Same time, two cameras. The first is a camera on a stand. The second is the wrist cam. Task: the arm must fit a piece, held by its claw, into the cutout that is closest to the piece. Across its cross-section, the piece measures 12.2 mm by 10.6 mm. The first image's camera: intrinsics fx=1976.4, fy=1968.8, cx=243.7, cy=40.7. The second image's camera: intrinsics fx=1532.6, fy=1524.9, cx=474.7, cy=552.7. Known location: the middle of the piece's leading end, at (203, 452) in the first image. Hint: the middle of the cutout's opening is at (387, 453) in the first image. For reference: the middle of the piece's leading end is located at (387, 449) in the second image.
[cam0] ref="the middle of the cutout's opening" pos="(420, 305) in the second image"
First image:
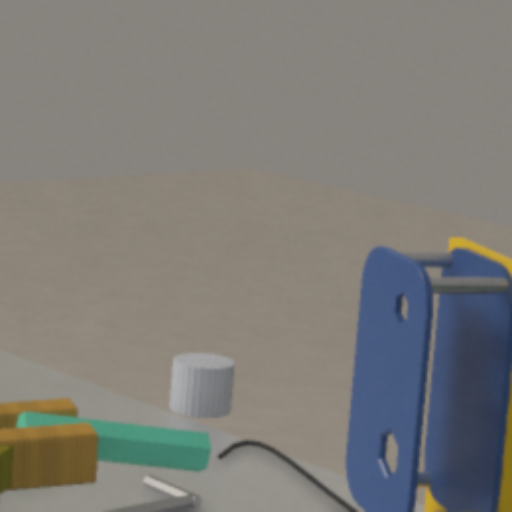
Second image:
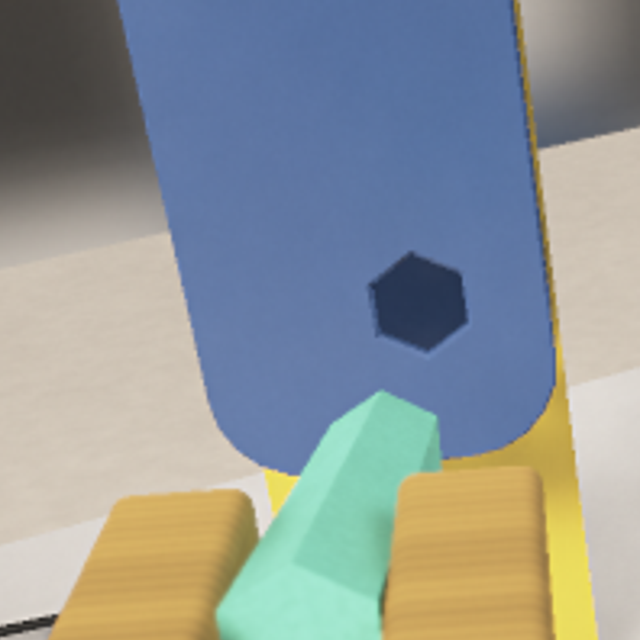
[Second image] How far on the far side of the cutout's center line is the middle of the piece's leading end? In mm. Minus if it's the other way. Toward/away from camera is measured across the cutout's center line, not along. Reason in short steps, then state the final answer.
The second image: tip at (387, 449), cutout at (420, 305)
The first image: tip at (203, 452), cutout at (387, 453)
Let g be the gap along the axis, d the offset away from the second image's camera, and s the offset to the right in the second image
s ≈ -0.5 mm
In the second image it looks 14.7 mm out along the axis: 0.27 g + 0.96 d = 14.7
In the first image it looks 54.6 mm out along the axis: 0.91 g + 0.25 d - 0.33 s = 54.6
Solving: g = 60.3 mm, d = -1.6 mm
Final answer: -1.6

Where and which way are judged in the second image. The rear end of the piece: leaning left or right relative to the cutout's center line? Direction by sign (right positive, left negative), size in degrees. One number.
-3

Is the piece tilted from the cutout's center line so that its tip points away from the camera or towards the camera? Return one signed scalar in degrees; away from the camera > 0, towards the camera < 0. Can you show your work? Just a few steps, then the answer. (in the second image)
If it were straight, the piece would be seen about 21° from end-on
It's seen about 15° from end-on
Its rear end leans 21 - 15 = 6° towards the camera, so its tip points away from the camera
Final answer: 6
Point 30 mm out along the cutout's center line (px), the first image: (297, 455)
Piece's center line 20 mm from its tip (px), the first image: (140, 445)
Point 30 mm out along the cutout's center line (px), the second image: (407, 372)
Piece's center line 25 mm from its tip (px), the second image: (358, 517)
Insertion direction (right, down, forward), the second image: [0.02, -0.41, 0.91]
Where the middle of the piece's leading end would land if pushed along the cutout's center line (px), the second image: (418, 295)
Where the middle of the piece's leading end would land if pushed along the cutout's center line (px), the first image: (388, 448)
